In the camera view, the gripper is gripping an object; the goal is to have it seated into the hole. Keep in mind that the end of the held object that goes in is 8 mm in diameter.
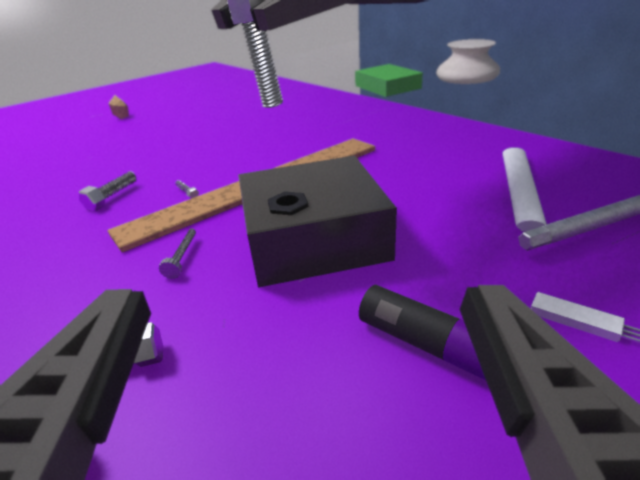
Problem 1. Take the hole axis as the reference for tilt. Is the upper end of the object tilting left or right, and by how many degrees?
Left, 6 degrees
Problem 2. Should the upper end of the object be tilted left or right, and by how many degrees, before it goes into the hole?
Right, 6 degrees
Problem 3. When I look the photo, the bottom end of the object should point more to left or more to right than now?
left
